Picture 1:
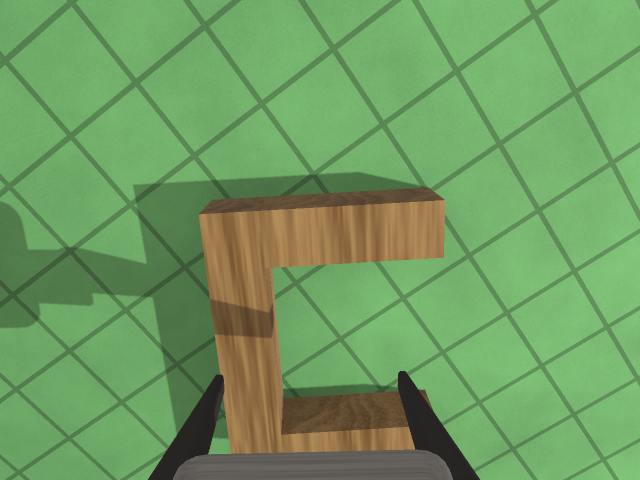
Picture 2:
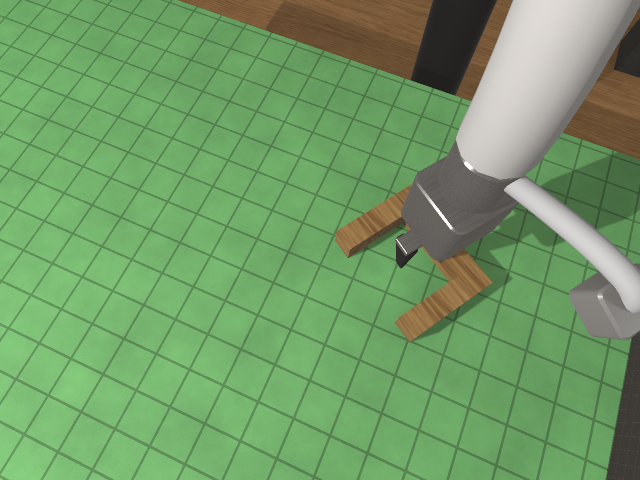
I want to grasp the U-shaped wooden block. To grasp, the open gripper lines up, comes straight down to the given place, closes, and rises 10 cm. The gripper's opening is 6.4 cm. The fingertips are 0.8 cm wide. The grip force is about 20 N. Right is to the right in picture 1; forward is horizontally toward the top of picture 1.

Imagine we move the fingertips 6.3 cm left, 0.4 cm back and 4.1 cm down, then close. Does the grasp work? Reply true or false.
false

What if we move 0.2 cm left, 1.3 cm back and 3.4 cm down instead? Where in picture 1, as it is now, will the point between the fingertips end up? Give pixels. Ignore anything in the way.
[306, 361]

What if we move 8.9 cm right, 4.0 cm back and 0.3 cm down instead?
[531, 460]

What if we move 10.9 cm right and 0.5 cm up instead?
[611, 384]

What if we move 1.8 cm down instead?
[310, 355]
